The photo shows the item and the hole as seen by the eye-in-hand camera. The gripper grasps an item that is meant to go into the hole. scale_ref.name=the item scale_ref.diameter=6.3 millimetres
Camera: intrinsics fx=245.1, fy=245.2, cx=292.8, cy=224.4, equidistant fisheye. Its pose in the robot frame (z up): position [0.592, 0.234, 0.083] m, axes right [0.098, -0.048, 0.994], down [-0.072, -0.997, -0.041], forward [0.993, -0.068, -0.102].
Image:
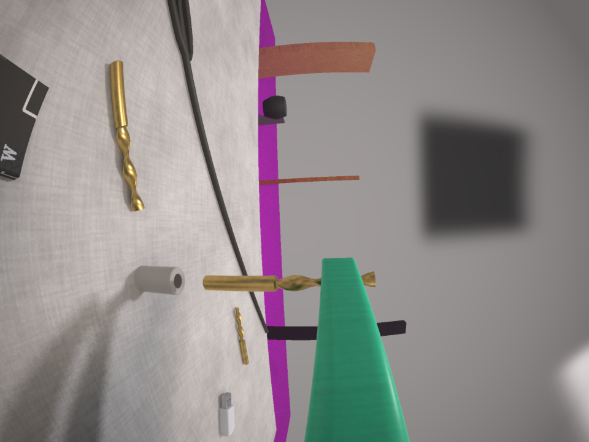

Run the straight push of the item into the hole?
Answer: Yes. It's lined up and straight, so guide it straight in.
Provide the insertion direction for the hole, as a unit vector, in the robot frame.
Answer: [0.00, 0.00, -1.00]
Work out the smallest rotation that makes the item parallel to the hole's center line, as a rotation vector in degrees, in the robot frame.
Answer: [0, 0, 0]
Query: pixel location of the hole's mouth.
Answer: (178, 281)
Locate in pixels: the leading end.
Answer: (205, 282)
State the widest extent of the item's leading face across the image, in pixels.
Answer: 12 px
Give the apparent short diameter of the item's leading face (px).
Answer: 5 px
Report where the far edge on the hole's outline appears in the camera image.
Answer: (182, 281)
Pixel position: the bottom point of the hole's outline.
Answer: (178, 288)
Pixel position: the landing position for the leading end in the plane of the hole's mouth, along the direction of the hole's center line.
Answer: (178, 281)
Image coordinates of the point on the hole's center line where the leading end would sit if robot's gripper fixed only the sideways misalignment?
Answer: (205, 282)
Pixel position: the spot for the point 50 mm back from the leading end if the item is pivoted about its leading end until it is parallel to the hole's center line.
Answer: (326, 282)
